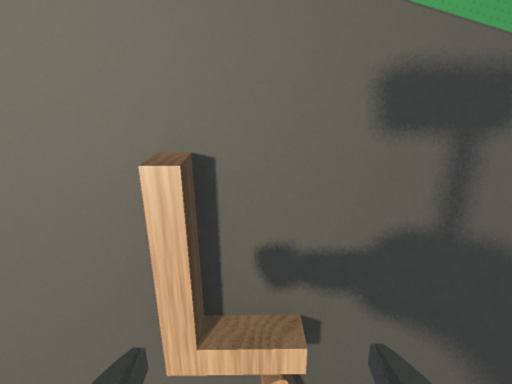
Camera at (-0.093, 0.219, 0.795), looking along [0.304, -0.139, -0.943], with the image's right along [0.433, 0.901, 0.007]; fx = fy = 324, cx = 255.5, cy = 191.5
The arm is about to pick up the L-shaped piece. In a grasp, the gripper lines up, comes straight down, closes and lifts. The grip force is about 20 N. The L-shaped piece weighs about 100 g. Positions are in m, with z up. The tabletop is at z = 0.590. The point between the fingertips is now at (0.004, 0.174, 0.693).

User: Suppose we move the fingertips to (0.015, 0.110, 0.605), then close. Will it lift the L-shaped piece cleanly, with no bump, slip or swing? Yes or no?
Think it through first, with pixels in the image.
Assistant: Open fingertips: (115, 297) and (244, 295)
Their height above the table: 0.015 m
Way in: clear.
The fingers overlap it by 0.019 m from their tips.
Width at the pads: 0.022 m
Once gripped, the pads press on it head-on.
Weight: about 100 g
Center of mass: (204, 295), 0.016 m horizontally from the middle of where it's gripped
The pads can hold that.
Answer: Yes
